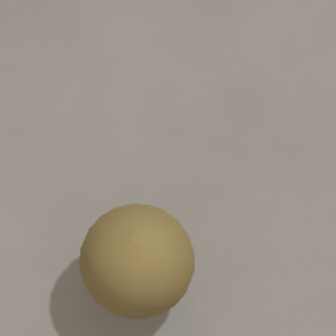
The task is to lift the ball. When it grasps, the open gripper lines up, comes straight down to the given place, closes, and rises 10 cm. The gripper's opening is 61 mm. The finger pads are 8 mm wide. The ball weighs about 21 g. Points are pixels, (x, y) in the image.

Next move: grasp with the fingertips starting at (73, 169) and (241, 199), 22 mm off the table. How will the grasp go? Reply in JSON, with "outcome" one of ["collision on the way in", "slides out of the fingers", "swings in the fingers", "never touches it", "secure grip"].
{"outcome": "never touches it"}
